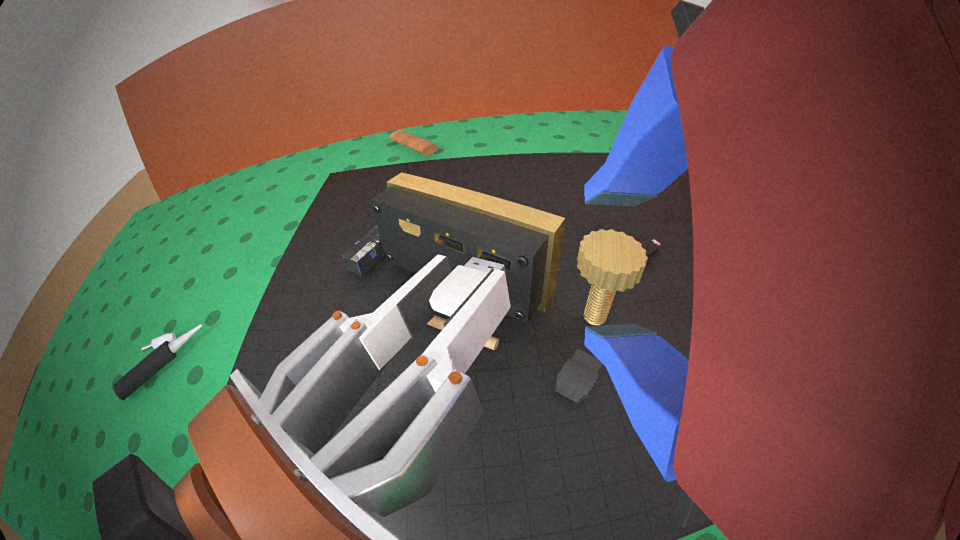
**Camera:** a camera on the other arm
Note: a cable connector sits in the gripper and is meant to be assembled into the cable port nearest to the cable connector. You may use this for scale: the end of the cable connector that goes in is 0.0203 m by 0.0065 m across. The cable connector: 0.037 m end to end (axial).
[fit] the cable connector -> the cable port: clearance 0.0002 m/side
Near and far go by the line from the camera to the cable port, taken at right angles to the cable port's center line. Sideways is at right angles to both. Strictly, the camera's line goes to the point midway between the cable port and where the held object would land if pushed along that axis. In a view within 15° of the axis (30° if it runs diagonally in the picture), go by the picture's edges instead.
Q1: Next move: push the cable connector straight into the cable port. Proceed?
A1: No. Roll the cable connector 9° clockwise, as seen from its back end. Then push it straight in.
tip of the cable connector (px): (489, 265)
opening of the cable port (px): (494, 259)
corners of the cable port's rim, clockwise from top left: (477, 248), (510, 261), (510, 270), (478, 258)
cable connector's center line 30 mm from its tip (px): (456, 301)
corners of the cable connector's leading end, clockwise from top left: (472, 256), (504, 264), (506, 274), (474, 265)
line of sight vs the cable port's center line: 50°
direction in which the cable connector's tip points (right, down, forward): [0.53, -0.59, 0.61]
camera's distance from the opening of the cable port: 18.5 cm
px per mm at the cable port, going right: 1.8
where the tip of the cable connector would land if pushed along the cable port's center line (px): (494, 259)
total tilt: 0°
